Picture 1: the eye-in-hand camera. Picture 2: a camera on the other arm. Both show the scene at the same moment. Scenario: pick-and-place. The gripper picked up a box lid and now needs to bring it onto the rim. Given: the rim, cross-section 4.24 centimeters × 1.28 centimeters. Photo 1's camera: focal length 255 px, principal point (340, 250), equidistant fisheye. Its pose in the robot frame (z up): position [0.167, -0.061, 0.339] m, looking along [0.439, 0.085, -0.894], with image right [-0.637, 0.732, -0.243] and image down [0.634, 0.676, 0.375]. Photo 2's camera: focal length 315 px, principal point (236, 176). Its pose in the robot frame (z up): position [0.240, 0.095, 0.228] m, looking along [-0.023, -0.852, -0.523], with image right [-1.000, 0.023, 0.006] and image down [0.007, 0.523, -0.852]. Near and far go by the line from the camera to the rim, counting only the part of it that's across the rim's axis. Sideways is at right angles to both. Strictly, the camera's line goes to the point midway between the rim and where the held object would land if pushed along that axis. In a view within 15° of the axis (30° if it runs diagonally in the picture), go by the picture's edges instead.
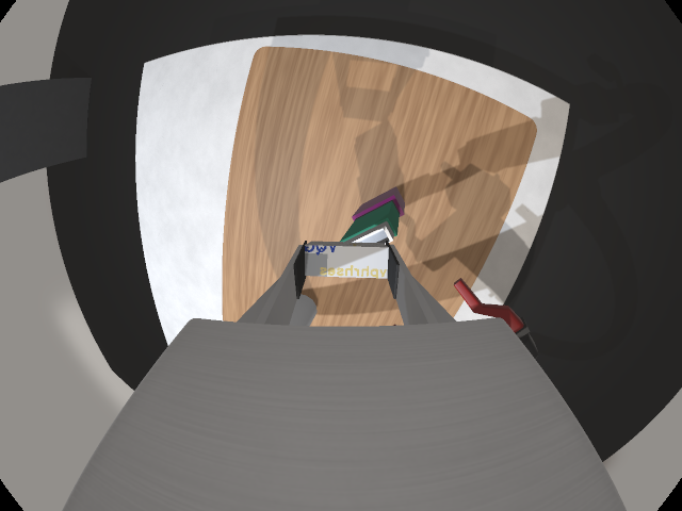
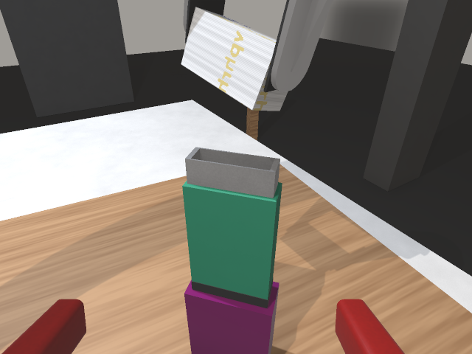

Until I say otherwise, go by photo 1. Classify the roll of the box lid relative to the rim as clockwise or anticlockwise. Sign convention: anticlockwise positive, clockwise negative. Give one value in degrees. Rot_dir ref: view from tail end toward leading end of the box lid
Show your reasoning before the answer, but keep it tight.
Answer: Across its leading end, its midline runs from (311, 254) to (382, 256)
Matched to the rim, that would run from (316, 272) to (378, 238)
So it's rolled about 30° clockwise
So: -30
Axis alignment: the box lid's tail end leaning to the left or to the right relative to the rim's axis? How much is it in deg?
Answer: 4° right
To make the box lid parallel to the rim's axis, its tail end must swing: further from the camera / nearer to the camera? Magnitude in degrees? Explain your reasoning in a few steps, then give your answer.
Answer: Leading end at (347, 255)
20 mm back along its center line: (346, 260)
If it were straight, that would be at (339, 268)
The difference has a component of 9.4 px nearer to the camera
At about 1.5 px/mm, that's 9.4 / 1.5 = 6.3 mm
Its tail end leans asin(6.3 / 20) = 18° that way, so its leading end points further from the camera
So: 18° further
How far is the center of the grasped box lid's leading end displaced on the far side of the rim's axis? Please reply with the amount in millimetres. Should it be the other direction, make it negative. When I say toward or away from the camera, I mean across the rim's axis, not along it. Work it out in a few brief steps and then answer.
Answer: Photo 1: leading end at (347, 255), rim at (365, 244)
Photo 2: leading end at (228, 87), rim at (232, 158)
Let g be the gap along the axis, d the offset away from photo 1's camera, and s the offset to the right in photo 1
s ≈ -8.0 mm
In photo 1 it looks 11.1 mm out along the axis: 0.39 g + 0.92 d + 0.05 s = 11.1
In photo 2 it looks 31.0 mm out along the axis: 0.88 g - 0.15 d - 0.45 s = 31.0
Solving: g = 31.0 mm, d = -0.7 mm
So: -0.7
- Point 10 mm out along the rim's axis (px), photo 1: (362, 249)
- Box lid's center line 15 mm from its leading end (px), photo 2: (239, 52)
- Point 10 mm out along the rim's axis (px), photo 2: (232, 139)
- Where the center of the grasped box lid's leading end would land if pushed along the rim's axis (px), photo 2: (228, 151)
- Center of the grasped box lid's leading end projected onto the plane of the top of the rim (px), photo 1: (355, 239)
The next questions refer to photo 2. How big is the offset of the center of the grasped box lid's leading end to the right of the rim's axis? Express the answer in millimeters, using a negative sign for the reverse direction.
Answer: -2.0
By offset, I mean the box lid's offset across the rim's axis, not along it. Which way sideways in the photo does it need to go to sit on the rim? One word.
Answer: right
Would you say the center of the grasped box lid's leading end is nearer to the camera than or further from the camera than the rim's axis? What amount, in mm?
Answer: 7.8 mm further
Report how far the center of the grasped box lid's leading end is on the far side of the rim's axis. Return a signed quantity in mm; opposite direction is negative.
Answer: 7.8
